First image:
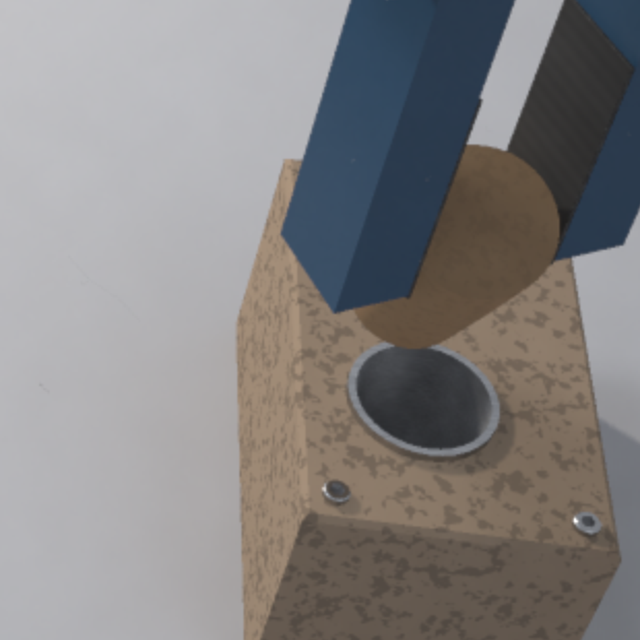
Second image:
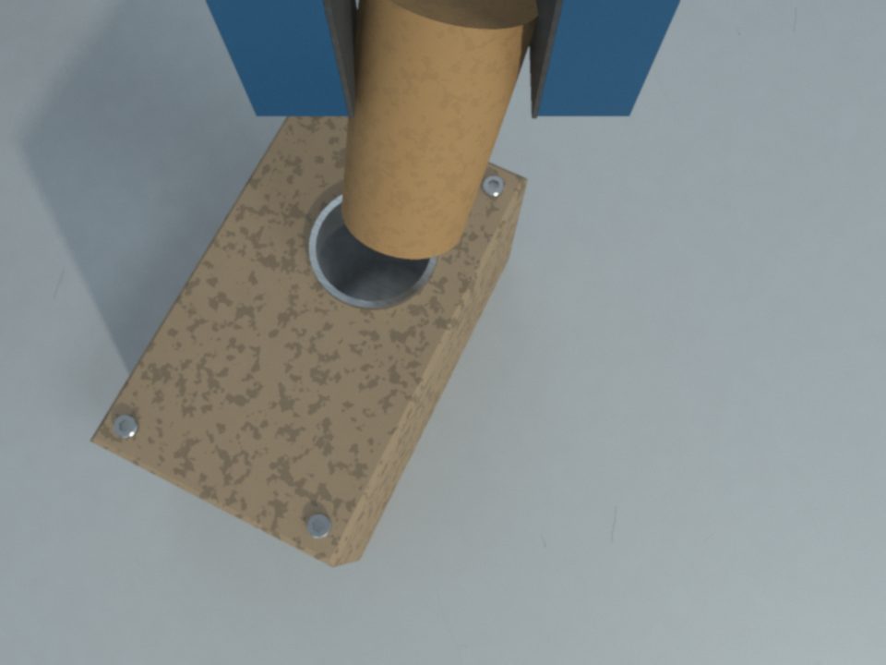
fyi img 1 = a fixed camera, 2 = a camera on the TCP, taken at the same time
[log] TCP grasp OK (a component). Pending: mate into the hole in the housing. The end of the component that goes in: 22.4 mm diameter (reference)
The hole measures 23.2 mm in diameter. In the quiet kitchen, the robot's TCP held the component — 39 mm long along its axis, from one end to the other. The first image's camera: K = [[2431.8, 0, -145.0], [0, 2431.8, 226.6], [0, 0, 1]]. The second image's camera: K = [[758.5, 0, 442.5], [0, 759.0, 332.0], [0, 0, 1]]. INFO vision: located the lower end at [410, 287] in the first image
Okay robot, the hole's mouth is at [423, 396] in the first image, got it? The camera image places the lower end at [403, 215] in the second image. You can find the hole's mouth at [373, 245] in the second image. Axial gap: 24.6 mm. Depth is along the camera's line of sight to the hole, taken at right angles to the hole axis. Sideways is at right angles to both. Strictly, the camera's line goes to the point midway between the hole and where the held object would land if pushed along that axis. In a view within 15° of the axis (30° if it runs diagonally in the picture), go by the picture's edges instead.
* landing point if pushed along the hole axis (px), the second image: [409, 267]

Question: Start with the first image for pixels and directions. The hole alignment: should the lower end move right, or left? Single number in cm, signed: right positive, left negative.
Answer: 0.83

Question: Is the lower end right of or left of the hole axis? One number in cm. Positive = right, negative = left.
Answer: -0.83
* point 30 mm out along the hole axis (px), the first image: [470, 275]
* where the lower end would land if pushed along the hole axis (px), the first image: [374, 385]
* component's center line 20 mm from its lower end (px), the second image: [425, 111]
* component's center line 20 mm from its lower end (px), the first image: [443, 255]
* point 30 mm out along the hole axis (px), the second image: [357, 176]
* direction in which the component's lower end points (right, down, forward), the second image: [-0.20, 0.65, 0.73]

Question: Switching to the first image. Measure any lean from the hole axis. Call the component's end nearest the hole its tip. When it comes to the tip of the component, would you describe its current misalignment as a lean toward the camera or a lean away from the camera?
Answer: Away

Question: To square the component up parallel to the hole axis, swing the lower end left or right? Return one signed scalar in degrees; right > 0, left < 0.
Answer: 9

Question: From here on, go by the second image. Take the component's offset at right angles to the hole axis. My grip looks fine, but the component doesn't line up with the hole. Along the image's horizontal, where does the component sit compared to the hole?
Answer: To the right of it.
